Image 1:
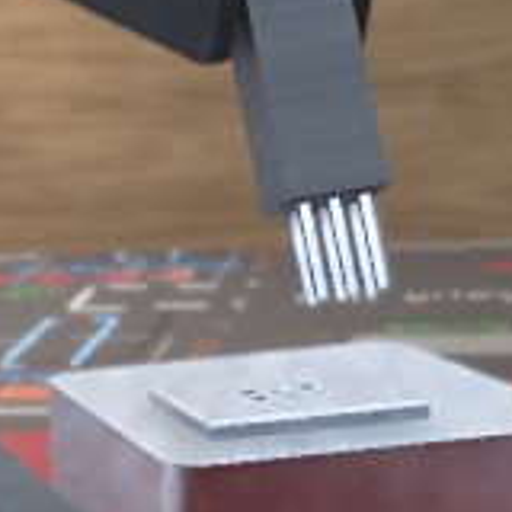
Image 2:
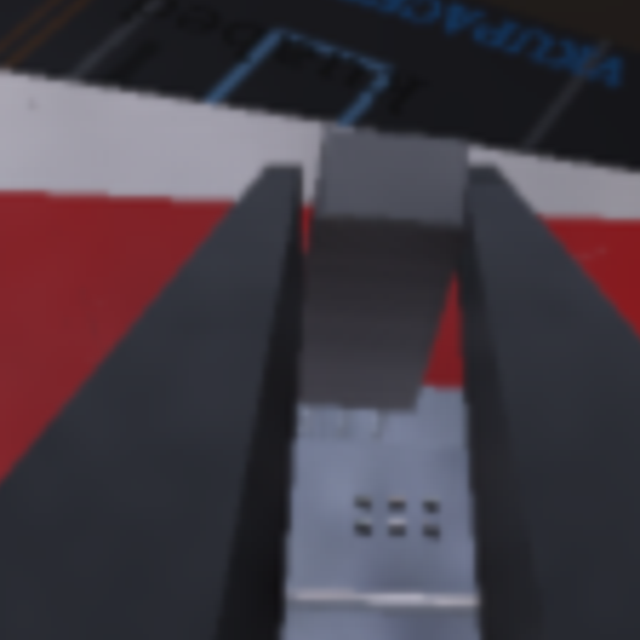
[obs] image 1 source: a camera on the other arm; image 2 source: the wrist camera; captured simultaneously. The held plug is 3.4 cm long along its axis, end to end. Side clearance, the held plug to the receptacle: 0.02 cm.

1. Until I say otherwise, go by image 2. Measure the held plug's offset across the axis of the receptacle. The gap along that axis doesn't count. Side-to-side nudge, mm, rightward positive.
4.5 mm
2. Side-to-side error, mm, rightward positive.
-4.5 mm
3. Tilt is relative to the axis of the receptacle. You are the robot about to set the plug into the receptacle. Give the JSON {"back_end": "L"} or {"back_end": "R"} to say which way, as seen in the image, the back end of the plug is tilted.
{"back_end": "R"}
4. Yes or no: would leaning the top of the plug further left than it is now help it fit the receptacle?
yes
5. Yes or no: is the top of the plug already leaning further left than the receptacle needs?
no
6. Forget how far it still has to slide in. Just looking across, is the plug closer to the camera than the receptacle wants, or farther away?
farther away
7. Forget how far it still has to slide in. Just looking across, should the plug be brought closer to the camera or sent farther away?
closer
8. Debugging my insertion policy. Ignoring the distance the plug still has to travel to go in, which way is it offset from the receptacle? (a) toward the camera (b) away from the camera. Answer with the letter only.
b
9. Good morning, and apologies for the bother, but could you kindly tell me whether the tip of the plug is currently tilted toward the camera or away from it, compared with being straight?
Away
